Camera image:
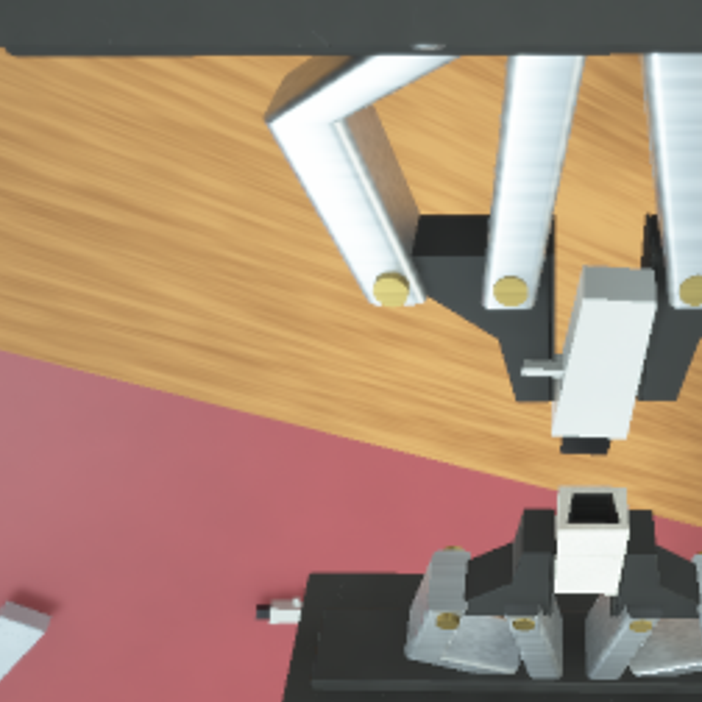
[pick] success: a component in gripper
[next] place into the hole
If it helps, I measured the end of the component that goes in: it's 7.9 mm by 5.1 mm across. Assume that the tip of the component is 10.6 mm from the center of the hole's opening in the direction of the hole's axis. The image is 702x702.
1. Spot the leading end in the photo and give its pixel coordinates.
[582, 441]
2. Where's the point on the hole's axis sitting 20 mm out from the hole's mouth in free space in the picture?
[602, 437]
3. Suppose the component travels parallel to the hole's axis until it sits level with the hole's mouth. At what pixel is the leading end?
[579, 477]
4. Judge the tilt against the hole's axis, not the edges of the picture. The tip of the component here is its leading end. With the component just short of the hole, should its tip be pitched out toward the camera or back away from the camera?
Out toward the camera
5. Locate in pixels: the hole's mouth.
[593, 508]
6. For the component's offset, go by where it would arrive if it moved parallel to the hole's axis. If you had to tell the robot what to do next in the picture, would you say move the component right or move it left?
I'd say move it right.
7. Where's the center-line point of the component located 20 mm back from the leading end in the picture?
[598, 373]
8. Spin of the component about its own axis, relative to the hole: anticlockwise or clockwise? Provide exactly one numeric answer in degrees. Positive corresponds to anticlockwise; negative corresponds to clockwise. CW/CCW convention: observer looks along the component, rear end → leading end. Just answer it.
0
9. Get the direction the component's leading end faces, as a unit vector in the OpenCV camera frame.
[-0.08, 0.52, 0.85]
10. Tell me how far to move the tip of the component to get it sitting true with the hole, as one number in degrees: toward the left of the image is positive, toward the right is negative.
-4°
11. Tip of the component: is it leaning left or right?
Left.
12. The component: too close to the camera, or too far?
Too far
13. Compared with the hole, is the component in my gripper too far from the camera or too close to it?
It's too far from the camera.
